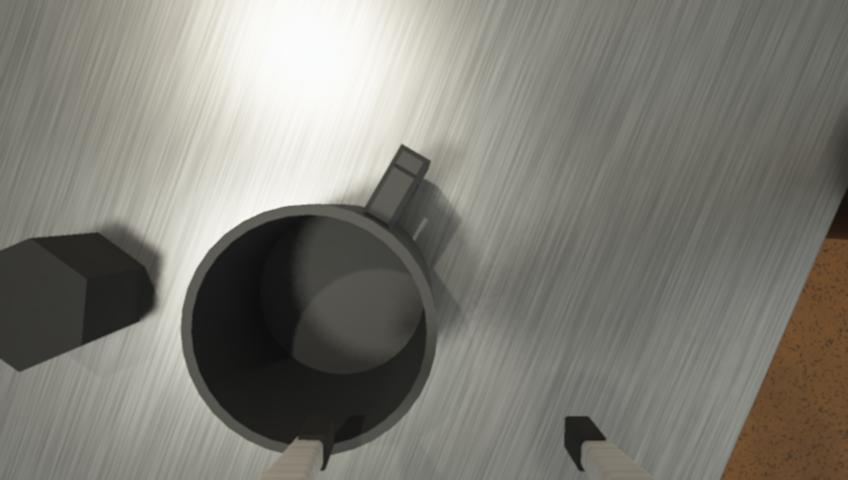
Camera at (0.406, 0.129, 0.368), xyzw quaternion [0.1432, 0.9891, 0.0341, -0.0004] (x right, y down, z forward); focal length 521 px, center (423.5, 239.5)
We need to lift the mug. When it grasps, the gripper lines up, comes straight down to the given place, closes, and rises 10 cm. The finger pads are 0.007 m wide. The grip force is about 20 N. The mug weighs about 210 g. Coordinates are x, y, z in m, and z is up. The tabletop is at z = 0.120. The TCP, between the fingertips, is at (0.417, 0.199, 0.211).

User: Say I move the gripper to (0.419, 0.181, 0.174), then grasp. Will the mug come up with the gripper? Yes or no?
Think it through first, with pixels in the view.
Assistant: Open fingertips: (332, 345) and (520, 346)
Their height above the table: 0.054 m
Way in: clear.
The fingers overlap it by 0.024 m from their tips.
Width at the pads: 0.005 m
Once gripped, the pads press on it head-on.
Weight: about 210 g
Center of mass: (339, 293), 0.039 m horizontally from the middle of where it's gripped
The pads can hold that.
Answer: Yes

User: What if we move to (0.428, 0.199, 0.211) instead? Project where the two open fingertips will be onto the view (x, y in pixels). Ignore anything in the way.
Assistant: (299, 441) and (529, 441)
